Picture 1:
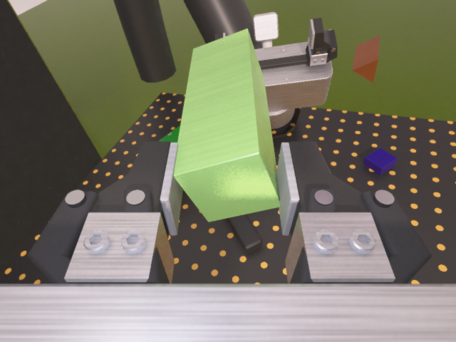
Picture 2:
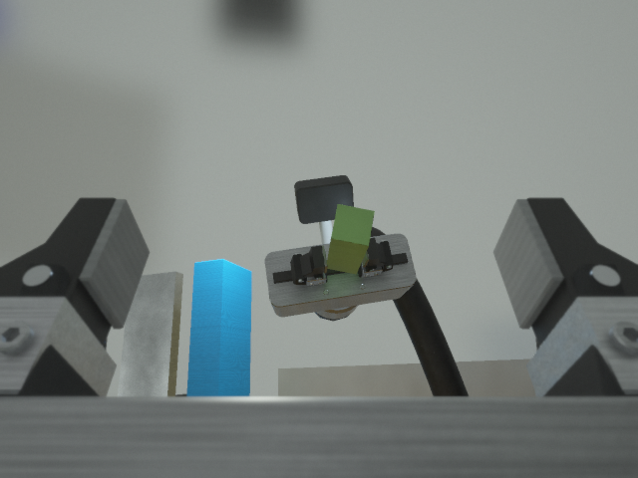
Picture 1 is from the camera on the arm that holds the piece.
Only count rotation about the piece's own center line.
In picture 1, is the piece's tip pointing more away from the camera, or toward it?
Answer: away
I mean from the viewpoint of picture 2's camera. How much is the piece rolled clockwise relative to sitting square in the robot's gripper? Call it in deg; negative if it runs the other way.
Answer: 21
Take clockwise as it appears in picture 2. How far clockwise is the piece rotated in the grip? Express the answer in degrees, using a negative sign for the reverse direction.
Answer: 21
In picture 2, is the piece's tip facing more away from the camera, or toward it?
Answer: toward
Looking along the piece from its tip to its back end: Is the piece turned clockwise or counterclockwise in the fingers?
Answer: clockwise
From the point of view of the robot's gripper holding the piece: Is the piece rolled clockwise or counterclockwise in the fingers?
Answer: counterclockwise
